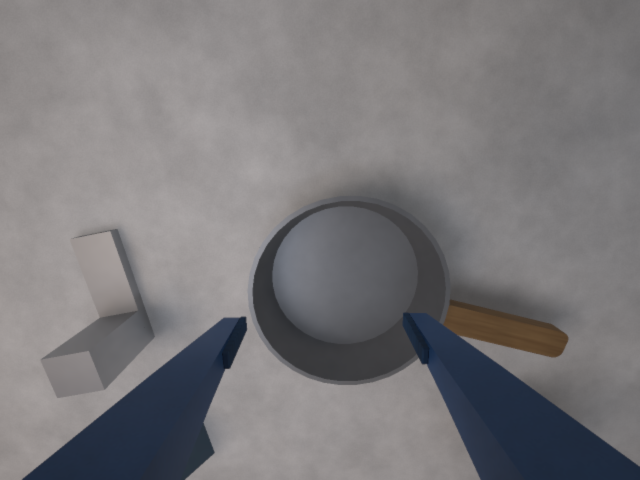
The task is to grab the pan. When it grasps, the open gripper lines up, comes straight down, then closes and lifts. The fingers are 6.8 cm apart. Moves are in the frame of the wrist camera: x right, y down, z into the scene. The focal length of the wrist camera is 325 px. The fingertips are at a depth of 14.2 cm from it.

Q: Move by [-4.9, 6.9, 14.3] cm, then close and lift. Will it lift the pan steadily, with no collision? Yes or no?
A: No
